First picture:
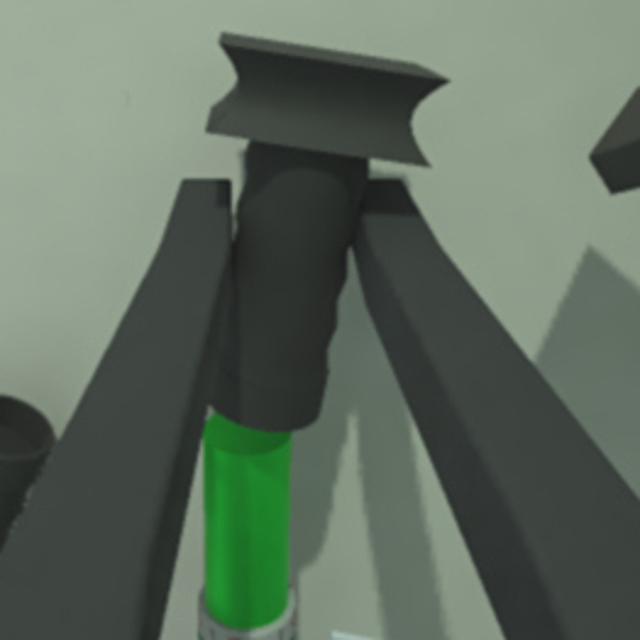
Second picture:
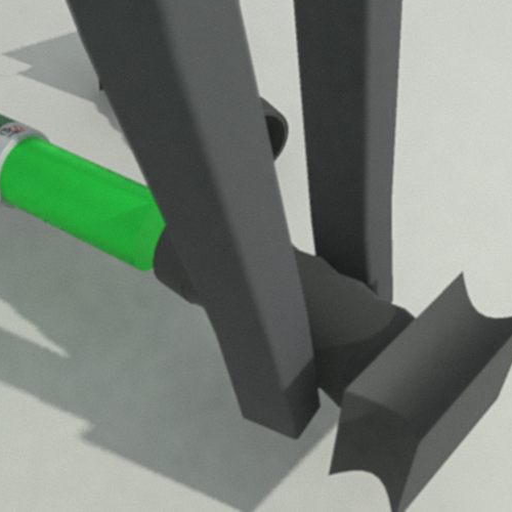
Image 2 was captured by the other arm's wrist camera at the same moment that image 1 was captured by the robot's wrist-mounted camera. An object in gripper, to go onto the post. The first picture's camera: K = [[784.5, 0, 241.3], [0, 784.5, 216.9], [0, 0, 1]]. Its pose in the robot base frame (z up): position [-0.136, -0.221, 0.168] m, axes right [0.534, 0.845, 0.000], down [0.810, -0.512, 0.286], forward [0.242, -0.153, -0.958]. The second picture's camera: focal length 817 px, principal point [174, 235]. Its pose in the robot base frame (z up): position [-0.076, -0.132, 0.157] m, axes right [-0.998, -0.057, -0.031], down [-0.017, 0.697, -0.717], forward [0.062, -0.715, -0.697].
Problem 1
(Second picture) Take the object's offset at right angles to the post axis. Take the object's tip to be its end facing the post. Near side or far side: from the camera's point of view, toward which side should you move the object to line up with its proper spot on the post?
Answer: Far side
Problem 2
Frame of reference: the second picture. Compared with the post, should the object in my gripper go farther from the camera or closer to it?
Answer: It should go farther from the camera.
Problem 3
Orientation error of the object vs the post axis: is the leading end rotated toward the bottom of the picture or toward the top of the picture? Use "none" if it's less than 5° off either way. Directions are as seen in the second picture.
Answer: up
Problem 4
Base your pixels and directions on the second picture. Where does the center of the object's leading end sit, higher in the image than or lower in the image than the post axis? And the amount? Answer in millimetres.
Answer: higher, 2.3 mm
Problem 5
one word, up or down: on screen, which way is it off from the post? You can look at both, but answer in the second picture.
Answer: up
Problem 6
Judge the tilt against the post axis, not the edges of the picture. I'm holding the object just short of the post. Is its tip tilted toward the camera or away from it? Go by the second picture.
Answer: Away from the camera.
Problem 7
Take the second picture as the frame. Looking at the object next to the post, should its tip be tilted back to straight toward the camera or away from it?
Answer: Its tip should be tilted back toward the camera.
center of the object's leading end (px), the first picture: [262, 400]
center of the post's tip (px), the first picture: [246, 429]
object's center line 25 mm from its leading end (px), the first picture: [284, 281]
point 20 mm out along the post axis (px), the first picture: [247, 341]
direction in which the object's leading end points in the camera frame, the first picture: [-0.16, 0.95, 0.29]
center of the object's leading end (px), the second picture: [189, 238]
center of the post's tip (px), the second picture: [158, 235]
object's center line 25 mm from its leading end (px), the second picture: [278, 296]
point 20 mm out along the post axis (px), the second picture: [230, 269]
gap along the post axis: 11.0 mm
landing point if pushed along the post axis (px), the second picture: [148, 219]
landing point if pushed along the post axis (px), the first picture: [262, 449]
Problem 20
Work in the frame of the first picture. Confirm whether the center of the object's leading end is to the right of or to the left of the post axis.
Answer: right
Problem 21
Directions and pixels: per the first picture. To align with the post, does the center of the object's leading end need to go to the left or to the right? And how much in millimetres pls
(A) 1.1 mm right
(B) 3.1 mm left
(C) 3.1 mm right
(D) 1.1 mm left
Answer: B
